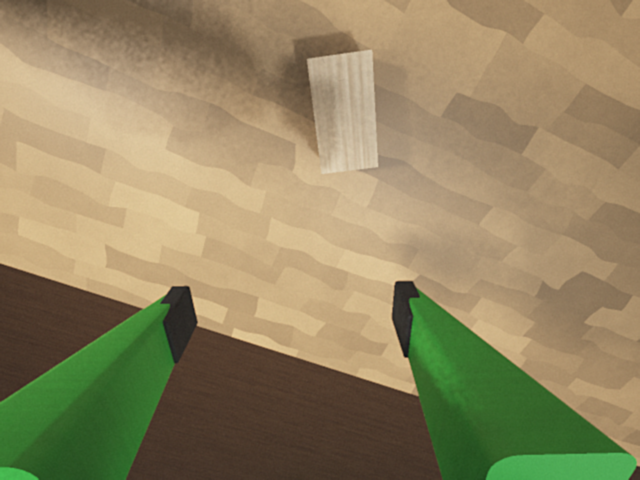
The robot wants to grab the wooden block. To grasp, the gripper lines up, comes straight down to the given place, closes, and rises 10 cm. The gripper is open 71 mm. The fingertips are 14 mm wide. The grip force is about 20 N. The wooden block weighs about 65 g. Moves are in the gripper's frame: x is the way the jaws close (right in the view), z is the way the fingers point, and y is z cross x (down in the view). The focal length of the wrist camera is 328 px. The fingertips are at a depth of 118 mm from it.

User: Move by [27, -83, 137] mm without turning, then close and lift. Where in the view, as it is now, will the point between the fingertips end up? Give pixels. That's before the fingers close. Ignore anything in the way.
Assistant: [342, 61]

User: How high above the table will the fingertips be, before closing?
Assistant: 22 mm

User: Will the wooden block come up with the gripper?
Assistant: Yes

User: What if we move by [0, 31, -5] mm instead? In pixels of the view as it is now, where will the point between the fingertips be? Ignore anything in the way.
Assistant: [297, 375]

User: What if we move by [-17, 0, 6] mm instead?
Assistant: [249, 294]

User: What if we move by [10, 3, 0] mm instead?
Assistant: [322, 307]

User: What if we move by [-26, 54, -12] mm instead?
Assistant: [233, 433]

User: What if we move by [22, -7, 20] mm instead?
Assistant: [349, 257]

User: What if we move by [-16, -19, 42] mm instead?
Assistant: [262, 211]

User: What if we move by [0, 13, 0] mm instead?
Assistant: [295, 330]

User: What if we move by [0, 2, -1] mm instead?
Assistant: [293, 309]
